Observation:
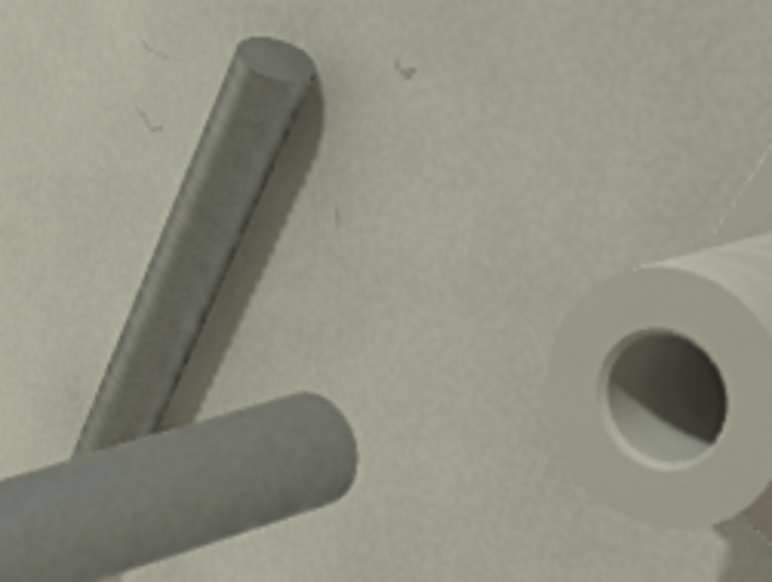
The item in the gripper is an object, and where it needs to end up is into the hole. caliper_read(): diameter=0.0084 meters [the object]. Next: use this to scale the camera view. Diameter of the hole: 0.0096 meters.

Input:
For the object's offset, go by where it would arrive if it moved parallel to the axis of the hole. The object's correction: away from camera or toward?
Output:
Toward the camera.
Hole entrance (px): [660, 400]
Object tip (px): [311, 448]
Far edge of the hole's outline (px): [606, 415]
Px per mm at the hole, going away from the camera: 12.3
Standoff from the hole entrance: 24 mm
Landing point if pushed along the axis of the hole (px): [547, 380]
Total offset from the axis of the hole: 10 mm
